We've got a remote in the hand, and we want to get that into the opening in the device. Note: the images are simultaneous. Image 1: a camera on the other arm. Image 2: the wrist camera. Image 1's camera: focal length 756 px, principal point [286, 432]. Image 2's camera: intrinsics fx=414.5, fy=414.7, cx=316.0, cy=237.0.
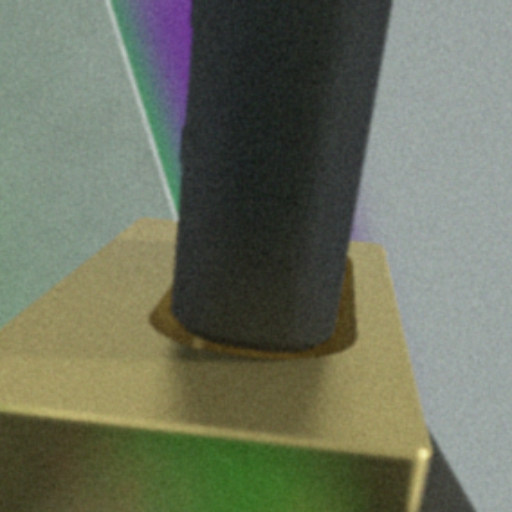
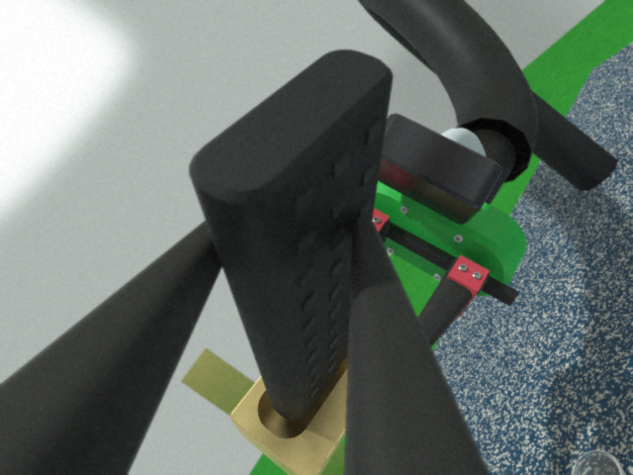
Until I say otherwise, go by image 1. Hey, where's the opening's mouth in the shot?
[267, 283]
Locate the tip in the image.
[265, 288]
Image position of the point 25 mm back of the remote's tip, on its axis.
[294, 68]
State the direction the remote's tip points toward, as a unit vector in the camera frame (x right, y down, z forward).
[-0.14, 0.89, 0.44]
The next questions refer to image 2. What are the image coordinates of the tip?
[314, 368]
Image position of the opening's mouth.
[308, 376]
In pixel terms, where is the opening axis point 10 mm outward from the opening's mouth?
[309, 369]
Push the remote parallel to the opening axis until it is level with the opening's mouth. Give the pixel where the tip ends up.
[314, 369]
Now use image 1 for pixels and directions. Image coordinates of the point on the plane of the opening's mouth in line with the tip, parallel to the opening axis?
[265, 292]
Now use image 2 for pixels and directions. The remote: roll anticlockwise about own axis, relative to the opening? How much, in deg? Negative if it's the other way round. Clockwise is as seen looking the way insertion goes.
0
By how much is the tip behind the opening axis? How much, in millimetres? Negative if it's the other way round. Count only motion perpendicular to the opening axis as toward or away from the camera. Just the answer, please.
3.5
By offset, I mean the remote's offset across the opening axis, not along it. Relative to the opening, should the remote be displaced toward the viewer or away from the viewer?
Toward the viewer
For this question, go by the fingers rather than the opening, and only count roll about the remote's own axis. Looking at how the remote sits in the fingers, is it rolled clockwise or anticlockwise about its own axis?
clockwise
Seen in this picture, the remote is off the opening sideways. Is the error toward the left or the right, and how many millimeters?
Toward the right, 2.2 mm
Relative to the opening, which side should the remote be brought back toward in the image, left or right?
Left
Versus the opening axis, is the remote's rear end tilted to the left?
yes
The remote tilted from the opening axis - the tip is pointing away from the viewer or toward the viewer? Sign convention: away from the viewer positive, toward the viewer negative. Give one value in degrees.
-1
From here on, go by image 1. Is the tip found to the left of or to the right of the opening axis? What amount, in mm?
left, 0.2 mm
